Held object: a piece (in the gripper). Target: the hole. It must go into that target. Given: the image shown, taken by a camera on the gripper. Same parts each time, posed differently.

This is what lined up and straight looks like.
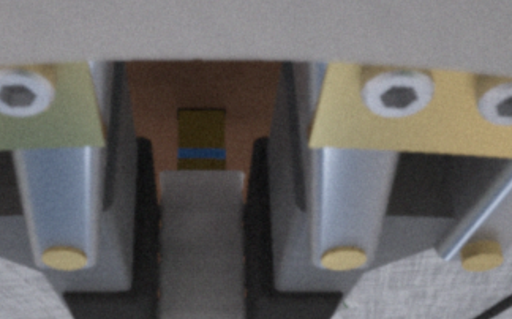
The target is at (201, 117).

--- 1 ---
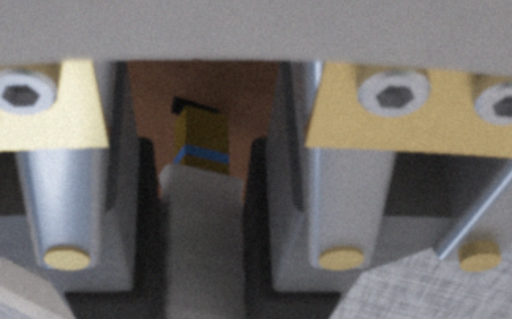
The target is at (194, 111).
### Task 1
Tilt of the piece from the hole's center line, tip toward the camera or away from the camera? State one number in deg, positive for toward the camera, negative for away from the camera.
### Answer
-3
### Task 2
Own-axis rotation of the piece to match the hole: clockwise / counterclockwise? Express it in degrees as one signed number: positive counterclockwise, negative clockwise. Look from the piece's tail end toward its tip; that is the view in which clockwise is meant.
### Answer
15
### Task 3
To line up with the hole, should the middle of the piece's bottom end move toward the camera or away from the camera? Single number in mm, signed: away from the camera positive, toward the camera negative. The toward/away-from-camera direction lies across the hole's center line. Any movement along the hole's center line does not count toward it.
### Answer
1
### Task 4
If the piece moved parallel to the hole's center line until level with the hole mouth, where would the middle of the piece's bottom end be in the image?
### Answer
(203, 112)
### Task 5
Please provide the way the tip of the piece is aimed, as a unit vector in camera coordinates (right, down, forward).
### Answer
[0.00, -0.94, 0.35]
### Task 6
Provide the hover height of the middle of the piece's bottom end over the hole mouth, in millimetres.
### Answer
1 mm

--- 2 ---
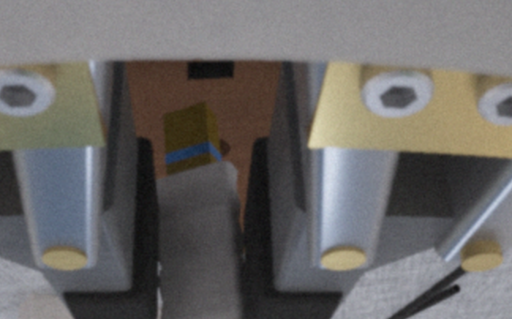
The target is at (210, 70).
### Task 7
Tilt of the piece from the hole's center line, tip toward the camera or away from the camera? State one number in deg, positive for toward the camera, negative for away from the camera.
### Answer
0
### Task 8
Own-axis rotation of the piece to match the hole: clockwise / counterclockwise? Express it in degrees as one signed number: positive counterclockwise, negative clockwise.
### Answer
-25
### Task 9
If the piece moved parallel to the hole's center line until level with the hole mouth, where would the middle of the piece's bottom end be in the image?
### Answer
(186, 71)
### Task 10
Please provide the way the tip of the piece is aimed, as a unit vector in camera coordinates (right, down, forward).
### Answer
[-0.07, -0.95, 0.30]
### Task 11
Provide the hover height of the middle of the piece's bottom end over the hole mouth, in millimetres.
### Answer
9 mm

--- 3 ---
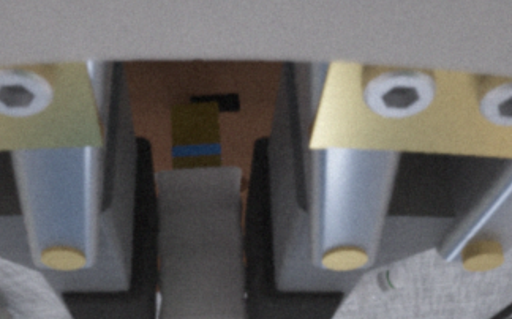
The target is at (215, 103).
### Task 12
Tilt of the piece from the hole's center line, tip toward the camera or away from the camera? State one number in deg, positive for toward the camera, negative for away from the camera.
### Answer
4
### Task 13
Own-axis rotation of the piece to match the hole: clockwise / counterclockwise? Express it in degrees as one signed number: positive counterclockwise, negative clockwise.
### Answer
2
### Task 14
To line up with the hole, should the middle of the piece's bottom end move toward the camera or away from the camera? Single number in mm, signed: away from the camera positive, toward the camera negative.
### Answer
0
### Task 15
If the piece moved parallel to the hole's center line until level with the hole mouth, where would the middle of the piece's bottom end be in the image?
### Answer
(195, 105)
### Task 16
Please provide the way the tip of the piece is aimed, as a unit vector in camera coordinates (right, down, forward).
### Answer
[-0.04, -0.97, 0.25]
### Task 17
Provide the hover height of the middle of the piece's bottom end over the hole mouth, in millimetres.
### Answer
1 mm

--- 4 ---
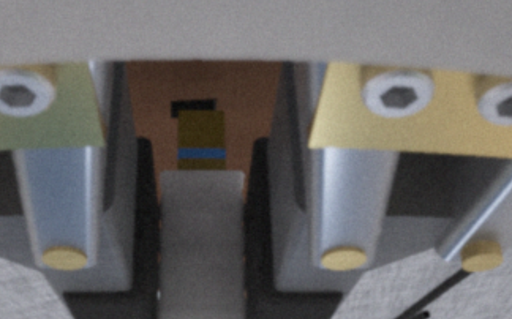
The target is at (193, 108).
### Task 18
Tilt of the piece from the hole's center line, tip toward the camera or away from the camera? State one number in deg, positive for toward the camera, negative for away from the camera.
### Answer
-1
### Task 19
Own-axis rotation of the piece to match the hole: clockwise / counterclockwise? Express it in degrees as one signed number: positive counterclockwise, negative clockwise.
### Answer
-3
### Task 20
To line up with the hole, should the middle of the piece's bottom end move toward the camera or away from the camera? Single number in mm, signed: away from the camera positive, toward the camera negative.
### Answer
4
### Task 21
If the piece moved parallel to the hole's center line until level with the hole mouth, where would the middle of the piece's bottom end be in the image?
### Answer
(198, 94)
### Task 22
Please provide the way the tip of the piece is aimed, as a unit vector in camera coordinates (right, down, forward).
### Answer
[0.00, -0.94, 0.35]
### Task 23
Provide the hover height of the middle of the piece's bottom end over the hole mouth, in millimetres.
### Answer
5 mm

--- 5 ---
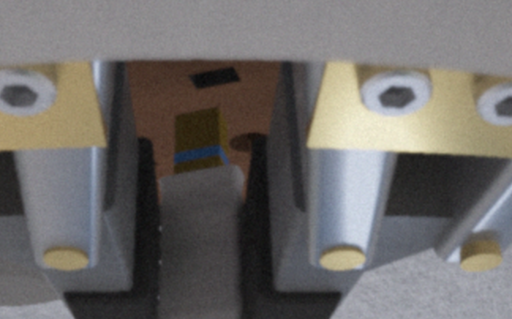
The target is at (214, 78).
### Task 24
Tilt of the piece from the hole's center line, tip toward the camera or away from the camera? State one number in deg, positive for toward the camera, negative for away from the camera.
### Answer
-8
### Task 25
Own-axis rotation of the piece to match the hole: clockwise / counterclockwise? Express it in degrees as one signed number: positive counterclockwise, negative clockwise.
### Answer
-2
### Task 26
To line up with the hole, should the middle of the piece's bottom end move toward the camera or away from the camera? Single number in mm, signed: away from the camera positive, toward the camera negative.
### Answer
-1
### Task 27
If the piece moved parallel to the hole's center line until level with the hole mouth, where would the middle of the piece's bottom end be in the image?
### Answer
(199, 81)
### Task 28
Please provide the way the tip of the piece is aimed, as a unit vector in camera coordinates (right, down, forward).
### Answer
[0.00, -0.94, 0.35]
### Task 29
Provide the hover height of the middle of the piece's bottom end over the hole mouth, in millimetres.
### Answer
8 mm

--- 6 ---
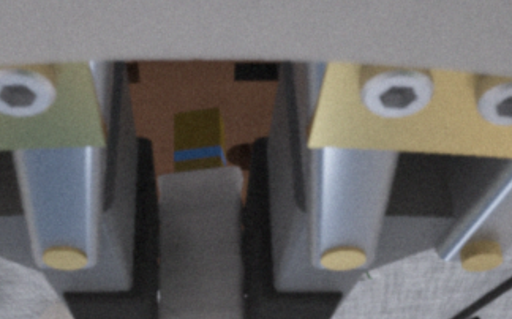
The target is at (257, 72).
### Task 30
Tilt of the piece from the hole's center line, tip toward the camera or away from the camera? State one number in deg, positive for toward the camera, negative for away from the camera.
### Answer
0
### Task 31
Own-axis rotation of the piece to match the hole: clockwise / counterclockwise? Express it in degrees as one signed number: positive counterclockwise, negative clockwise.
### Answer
-12
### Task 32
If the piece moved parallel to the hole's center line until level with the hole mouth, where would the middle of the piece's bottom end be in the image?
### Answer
(198, 72)
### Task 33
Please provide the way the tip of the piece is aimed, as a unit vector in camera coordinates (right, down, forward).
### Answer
[-0.01, -0.94, 0.34]
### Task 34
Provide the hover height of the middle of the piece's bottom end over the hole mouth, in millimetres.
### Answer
10 mm

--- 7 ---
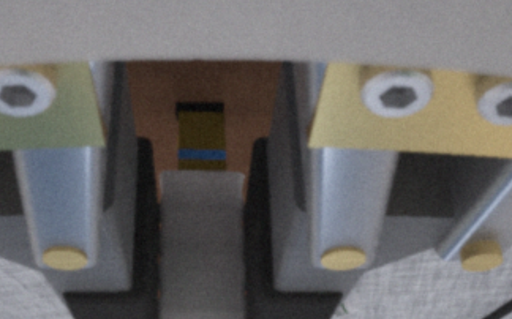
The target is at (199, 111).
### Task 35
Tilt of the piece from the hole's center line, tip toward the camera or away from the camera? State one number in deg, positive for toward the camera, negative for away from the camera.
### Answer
0
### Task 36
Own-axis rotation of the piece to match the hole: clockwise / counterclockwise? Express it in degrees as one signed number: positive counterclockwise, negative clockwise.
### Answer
3
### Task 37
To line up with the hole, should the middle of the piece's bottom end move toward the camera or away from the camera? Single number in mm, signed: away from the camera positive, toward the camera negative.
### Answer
-1
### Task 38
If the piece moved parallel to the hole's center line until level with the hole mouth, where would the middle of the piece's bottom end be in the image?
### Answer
(201, 115)
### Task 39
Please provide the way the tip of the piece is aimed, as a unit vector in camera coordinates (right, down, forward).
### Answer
[0.00, -0.93, 0.37]
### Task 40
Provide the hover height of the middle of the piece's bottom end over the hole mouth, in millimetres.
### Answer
1 mm
